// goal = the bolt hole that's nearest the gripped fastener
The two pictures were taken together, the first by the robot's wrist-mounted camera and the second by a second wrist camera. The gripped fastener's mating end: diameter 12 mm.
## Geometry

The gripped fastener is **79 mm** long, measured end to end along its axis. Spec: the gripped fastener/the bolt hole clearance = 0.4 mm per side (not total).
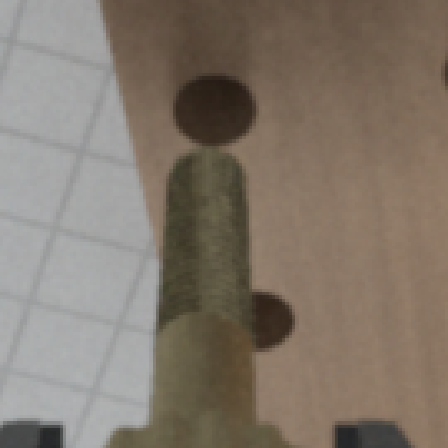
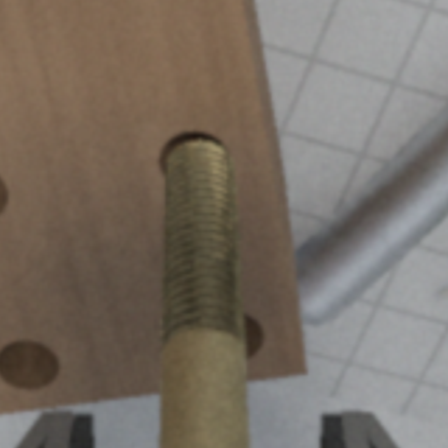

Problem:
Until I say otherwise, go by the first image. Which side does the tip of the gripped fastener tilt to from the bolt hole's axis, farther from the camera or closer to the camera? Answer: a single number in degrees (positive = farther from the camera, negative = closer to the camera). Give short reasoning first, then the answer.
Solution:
Tip at (207, 181)
50 mm back along its center line: (202, 401)
If it were straight, that would be at (209, 441)
The difference has a component of 38.2 px closer to the camera
At about 6.84 px/mm, that's 38.2 / 6.84 = 5.6 mm
Its tail end leans asin(5.6 / 50) = 6° that way, so its tip points farther from the camera
=> 6
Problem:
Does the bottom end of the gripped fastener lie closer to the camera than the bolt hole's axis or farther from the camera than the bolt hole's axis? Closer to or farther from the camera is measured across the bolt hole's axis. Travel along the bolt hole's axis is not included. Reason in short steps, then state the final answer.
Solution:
The first image: tip at (207, 181), bolt hole at (214, 111)
The second image: tip at (200, 166), bolt hole at (194, 161)
Let g be the gap along the axis, d the offset away from the first image's camera, and s the offset to the right in the first image
s ≈ -1.2 mm
In the first image it looks 10.1 mm out along the axis: 0.53 g + 0.85 d = 10.1
In the second image it looks 0.9 mm out along the axis: 0.54 g - 0.84 d + 0.03 s = 0.9
Solving: g = 10.3 mm, d = 5.5 mm
=> farther
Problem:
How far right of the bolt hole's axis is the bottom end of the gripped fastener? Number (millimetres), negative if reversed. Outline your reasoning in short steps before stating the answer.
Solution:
Tip at (207, 181), bolt hole at (214, 111)
Gap along the axis ≈ 10.3 mm
Pushed straight in, it lands at (206, 142)
Its miss has a component of 8.0 px left
Scale that way ≈ 6.63 px/mm
Offset = 8.0 / 6.63 = 1.2 mm
=> -1.2
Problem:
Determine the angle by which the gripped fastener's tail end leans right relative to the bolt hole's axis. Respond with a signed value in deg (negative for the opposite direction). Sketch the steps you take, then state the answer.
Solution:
Tip at (207, 181)
50 mm back along its center line: (202, 401)
If it were straight, that would be at (209, 441)
The difference has a component of 6.1 px left
At about 9.08 px/mm, that's 6.1 / 9.08 = 0.7 mm
Its tail end leans asin(0.7 / 50) = 1° that way, so its tip points right
=> -1
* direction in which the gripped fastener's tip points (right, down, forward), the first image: [0.02, -0.33, 0.94]
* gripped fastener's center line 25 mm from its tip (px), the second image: (201, 273)
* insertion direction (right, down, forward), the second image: [0.00, -0.43, 0.90]
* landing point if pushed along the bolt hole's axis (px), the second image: (200, 135)
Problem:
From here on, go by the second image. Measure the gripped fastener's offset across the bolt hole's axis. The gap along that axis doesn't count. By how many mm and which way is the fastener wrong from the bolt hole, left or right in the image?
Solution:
1.0 mm right
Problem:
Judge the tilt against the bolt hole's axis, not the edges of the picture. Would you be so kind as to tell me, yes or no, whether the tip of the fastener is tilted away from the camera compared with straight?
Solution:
No
